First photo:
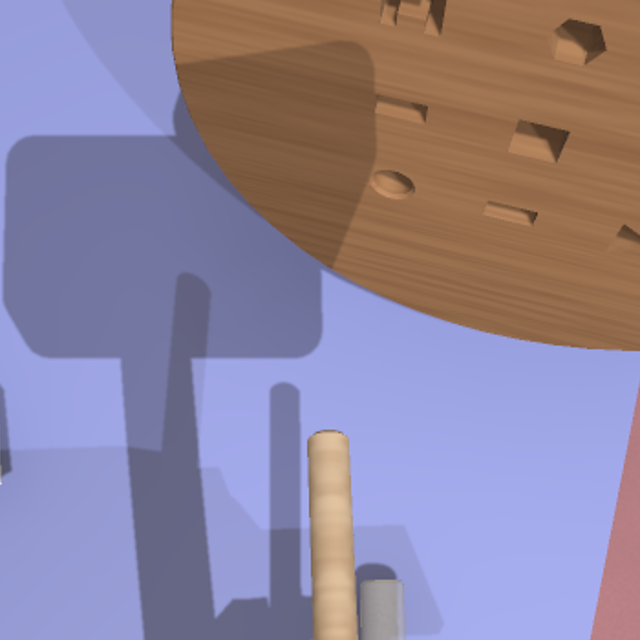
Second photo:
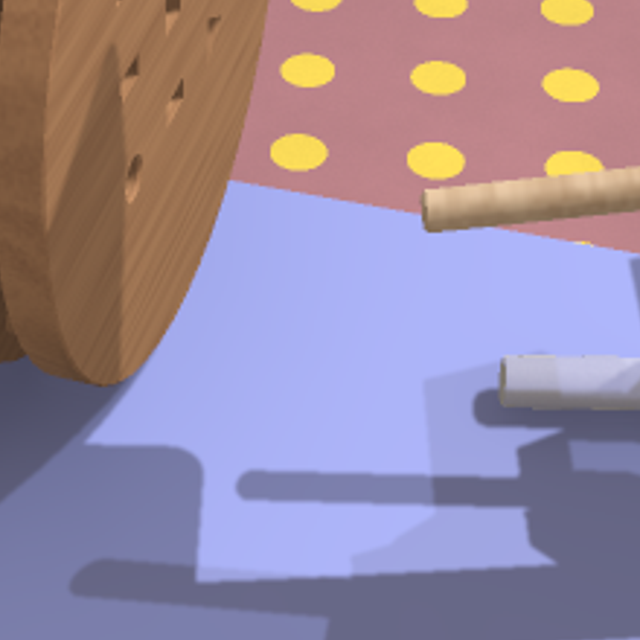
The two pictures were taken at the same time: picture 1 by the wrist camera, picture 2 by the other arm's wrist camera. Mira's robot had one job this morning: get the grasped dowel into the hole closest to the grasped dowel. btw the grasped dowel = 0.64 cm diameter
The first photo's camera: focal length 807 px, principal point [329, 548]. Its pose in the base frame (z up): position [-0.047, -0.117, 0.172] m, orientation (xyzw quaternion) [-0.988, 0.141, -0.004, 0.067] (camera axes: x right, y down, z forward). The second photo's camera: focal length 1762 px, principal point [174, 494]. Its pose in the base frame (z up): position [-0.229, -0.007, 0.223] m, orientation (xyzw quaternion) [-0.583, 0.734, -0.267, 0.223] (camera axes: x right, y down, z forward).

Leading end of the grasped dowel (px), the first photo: [327, 436]
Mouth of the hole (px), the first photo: [392, 184]
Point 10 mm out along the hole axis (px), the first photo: [377, 240]
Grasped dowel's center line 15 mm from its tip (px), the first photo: [331, 529]
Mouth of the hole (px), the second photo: [134, 178]
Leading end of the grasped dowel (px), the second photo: [421, 212]
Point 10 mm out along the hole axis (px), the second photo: [195, 190]
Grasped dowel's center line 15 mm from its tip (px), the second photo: [524, 201]
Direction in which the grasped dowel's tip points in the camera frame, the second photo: [-0.99, 0.09, 0.13]
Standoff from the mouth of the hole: 45 mm
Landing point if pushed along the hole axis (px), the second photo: [135, 154]
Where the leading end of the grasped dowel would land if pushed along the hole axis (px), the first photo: [400, 173]

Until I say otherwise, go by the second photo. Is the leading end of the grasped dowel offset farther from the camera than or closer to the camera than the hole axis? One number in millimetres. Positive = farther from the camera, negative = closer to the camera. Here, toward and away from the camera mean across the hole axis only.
-2

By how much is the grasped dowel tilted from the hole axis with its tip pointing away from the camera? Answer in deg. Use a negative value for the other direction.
-8

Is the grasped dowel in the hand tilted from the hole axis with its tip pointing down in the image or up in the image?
Down

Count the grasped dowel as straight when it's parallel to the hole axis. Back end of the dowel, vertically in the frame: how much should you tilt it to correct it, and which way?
17°, down

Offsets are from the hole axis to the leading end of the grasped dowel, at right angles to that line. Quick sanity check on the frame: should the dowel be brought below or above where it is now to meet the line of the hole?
Below

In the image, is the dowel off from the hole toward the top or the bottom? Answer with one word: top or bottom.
top
